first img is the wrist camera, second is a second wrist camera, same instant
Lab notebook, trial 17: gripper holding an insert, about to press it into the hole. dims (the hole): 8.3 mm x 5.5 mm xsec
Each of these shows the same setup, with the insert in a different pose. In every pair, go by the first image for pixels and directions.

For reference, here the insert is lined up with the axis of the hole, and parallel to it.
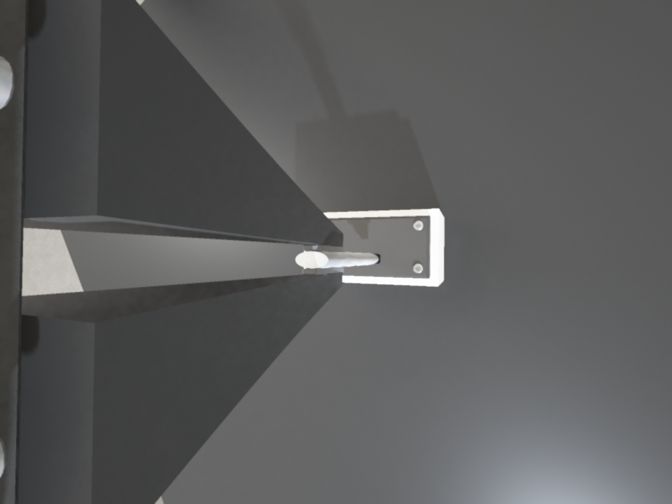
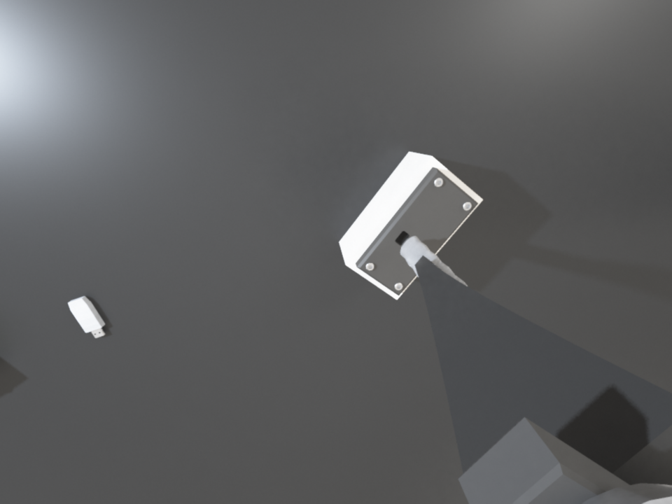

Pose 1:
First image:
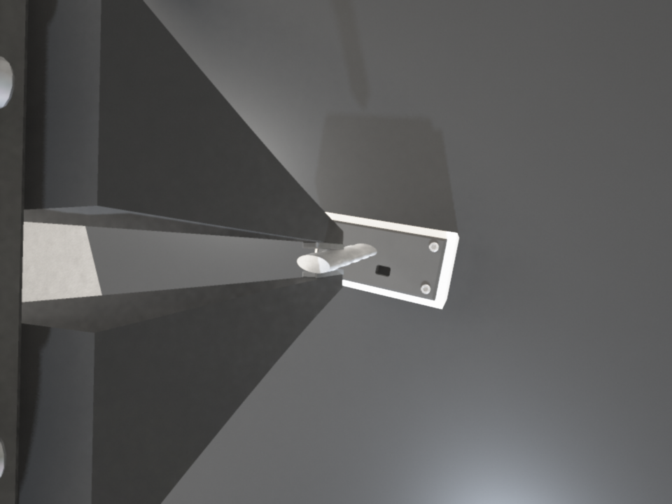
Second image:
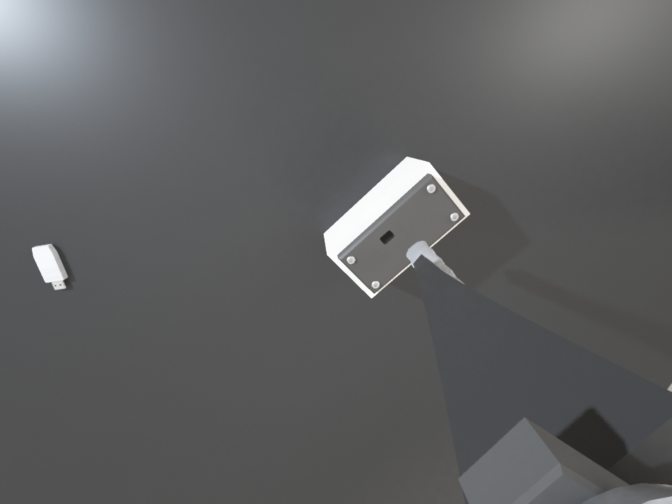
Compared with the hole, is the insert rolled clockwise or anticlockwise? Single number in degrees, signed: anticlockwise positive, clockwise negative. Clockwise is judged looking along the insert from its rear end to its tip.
0
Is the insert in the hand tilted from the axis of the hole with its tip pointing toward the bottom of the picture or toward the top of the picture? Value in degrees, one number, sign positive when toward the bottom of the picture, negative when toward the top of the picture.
-5
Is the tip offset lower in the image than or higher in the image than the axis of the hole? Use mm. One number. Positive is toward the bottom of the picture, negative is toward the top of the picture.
-11.9
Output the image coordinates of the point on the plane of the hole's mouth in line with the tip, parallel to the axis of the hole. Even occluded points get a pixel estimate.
(372, 249)
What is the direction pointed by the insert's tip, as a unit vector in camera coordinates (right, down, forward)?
[0.33, -0.08, 0.94]

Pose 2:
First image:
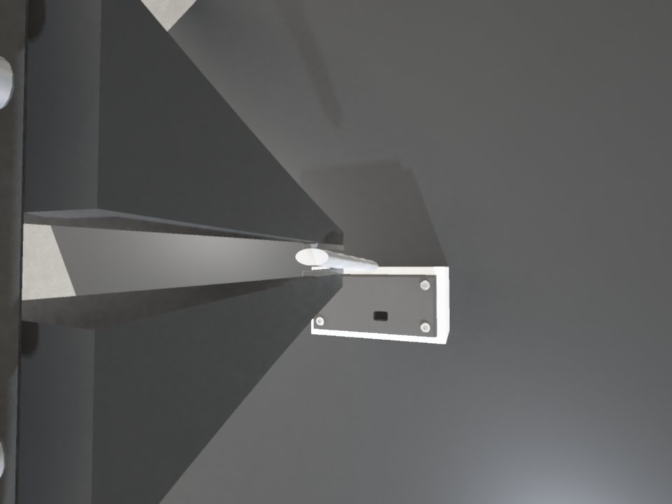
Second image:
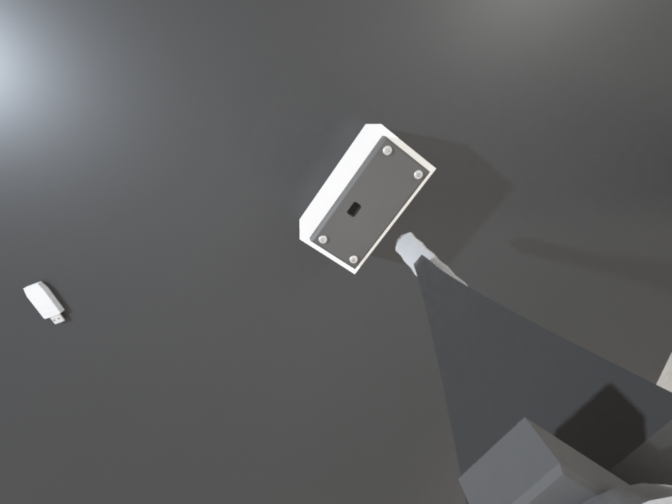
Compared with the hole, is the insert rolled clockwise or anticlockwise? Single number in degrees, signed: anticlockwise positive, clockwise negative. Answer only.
-1
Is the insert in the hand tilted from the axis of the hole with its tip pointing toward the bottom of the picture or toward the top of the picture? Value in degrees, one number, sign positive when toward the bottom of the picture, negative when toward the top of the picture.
+2
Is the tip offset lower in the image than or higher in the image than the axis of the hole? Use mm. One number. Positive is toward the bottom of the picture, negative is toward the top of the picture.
-28.0
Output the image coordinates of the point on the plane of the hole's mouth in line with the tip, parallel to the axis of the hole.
(375, 266)
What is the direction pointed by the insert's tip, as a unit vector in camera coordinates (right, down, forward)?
[0.35, 0.08, 0.93]

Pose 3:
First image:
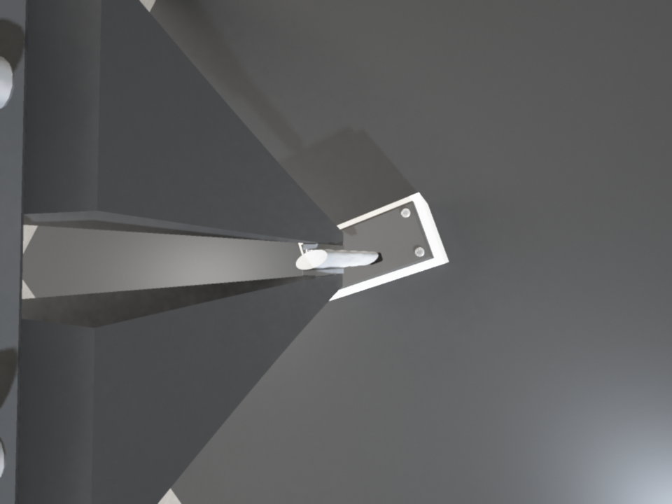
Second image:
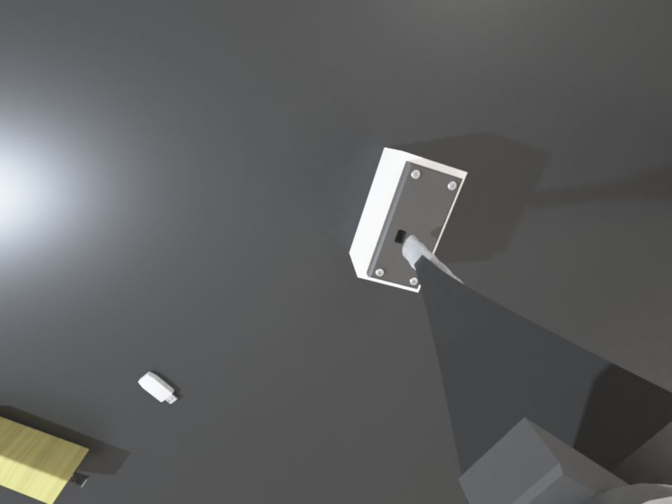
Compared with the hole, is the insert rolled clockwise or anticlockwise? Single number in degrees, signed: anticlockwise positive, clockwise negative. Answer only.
0
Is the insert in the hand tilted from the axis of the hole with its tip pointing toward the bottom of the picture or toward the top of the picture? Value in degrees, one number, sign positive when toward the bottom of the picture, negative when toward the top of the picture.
0
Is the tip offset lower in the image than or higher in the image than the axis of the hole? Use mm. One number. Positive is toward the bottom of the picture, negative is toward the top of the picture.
-0.1
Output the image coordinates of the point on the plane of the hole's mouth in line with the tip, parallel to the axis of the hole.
(375, 258)
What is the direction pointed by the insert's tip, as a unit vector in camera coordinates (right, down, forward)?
[0.36, 0.01, 0.93]

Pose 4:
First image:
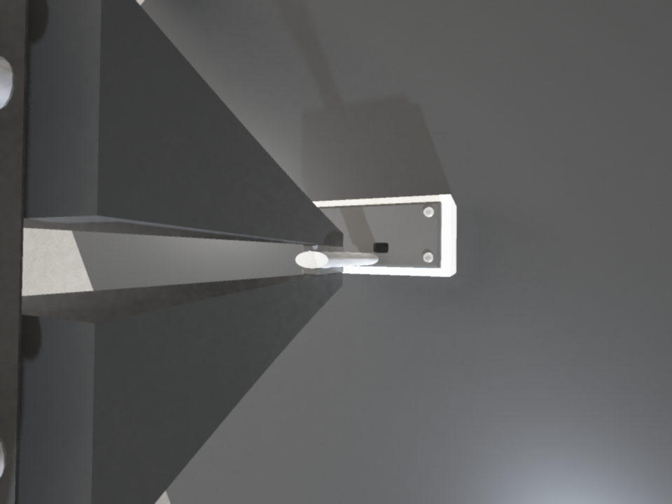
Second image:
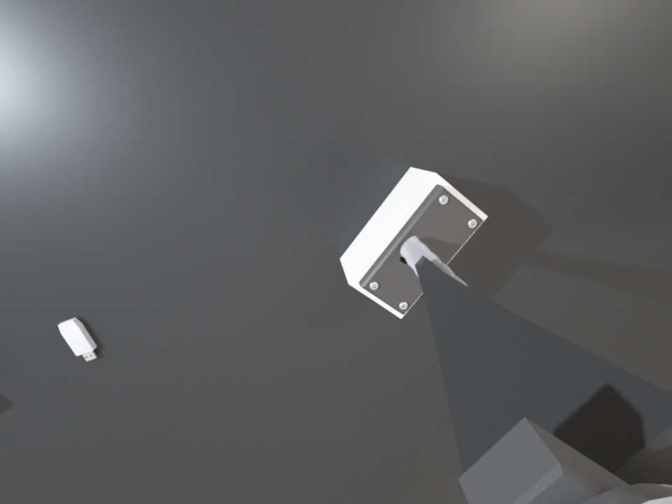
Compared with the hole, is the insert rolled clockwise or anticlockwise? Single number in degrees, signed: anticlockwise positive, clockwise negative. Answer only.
0
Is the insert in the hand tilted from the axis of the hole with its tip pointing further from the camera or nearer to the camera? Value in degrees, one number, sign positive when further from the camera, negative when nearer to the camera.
+2
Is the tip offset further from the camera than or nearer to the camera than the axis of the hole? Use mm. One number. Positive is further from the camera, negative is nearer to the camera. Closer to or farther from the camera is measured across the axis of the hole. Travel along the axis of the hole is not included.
+5.9
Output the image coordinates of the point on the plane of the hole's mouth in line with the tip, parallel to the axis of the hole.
(369, 258)
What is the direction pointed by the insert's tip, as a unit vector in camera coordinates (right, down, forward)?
[0.35, 0.01, 0.94]
